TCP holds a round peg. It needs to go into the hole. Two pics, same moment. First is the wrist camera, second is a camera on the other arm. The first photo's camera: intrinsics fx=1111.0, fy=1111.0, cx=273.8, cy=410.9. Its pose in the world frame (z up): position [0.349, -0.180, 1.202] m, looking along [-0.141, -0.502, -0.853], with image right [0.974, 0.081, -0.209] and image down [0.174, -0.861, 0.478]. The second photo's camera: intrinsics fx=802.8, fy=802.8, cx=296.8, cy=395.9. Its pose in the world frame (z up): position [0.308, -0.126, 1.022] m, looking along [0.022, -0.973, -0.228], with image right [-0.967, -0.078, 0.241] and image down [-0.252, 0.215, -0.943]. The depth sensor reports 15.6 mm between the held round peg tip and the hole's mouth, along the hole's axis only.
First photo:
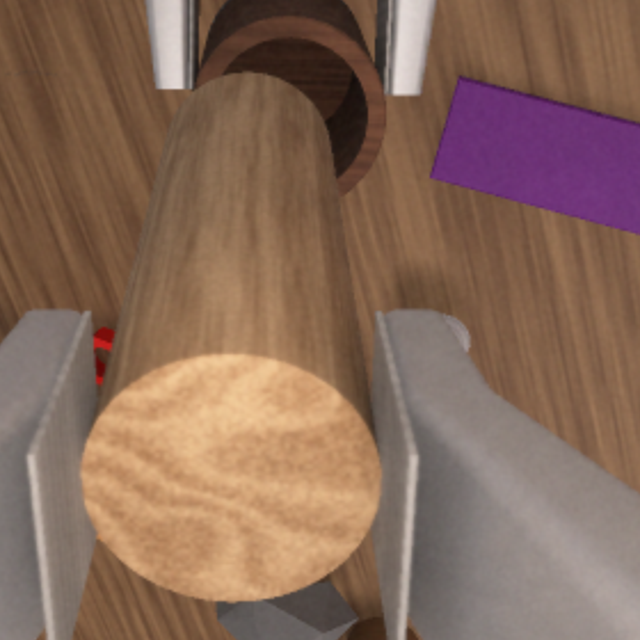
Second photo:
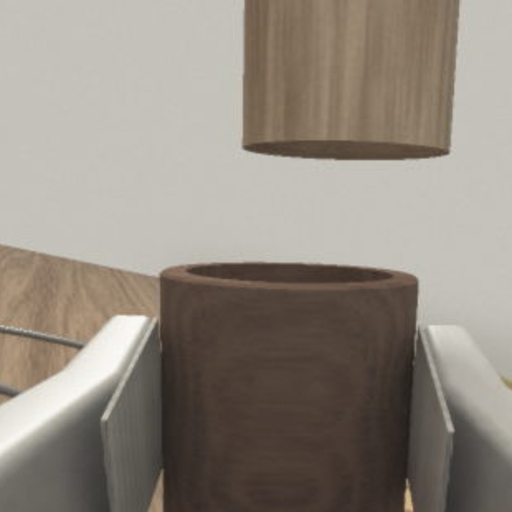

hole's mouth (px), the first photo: (288, 119)
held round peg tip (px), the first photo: (247, 156)
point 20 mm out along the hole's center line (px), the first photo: (290, 151)
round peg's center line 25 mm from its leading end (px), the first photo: (245, 212)
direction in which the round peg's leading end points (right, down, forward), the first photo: [0.00, -0.51, 0.86]
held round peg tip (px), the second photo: (345, 151)
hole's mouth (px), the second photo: (289, 272)
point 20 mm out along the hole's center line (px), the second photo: (293, 113)
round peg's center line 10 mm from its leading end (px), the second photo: (348, 70)
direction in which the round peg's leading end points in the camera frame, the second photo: [-0.03, 0.98, 0.21]
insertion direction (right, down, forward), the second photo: [-0.03, 0.97, 0.24]
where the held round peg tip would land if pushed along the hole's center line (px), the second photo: (340, 272)
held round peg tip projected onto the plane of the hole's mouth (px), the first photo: (249, 131)
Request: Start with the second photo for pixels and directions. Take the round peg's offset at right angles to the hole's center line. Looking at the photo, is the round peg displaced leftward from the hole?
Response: No
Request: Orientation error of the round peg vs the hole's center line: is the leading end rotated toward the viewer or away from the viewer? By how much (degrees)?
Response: 2 deg toward
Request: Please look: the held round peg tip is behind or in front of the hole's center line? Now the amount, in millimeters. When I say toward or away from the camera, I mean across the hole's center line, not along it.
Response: 2 mm behind
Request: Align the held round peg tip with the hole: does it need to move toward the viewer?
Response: yes
